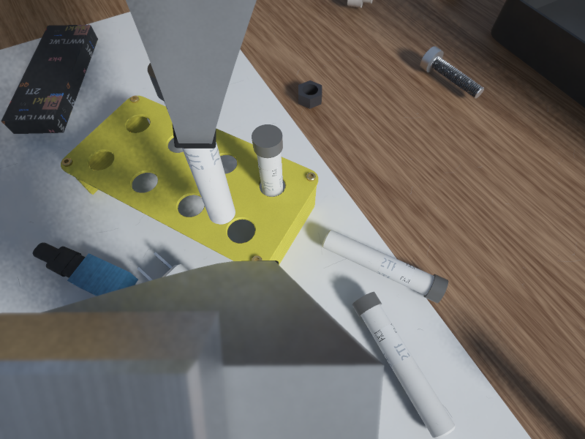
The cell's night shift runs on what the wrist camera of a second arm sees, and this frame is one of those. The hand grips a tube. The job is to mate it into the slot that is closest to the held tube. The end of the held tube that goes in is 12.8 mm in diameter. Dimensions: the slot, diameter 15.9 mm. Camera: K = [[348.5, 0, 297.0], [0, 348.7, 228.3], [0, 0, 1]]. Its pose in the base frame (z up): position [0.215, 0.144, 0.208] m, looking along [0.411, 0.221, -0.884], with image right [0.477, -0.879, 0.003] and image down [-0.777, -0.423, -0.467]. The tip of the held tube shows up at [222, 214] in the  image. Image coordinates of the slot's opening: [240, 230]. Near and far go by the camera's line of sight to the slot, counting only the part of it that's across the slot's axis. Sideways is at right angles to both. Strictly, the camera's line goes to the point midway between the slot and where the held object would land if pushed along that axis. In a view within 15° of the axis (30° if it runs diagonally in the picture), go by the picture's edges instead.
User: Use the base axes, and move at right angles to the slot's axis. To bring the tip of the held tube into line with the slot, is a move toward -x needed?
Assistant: No
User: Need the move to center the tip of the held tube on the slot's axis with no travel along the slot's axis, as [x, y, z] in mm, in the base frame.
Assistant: [7.1, -1.6, 0.0]
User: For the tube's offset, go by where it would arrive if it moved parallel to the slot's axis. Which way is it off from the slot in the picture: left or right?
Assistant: Left
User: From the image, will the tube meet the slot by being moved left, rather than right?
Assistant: No
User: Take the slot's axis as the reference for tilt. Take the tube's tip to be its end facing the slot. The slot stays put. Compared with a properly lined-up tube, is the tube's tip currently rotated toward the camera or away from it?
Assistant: The tip is rotated 6.7° toward the camera.
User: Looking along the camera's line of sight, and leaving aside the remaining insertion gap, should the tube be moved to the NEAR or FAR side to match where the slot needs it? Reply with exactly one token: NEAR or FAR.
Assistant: FAR
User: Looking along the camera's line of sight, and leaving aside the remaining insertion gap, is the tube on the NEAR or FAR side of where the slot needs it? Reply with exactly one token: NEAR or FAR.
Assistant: NEAR
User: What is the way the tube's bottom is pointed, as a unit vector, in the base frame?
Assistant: [-0.09, -0.08, -0.99]
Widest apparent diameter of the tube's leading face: 24 px
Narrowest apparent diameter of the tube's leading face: 18 px
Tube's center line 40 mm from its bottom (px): [202, 153]
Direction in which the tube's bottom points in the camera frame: [0.02, 0.57, 0.82]
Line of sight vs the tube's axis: 39.0 deg
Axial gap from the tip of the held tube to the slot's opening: 26.8 mm
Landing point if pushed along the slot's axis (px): [231, 238]
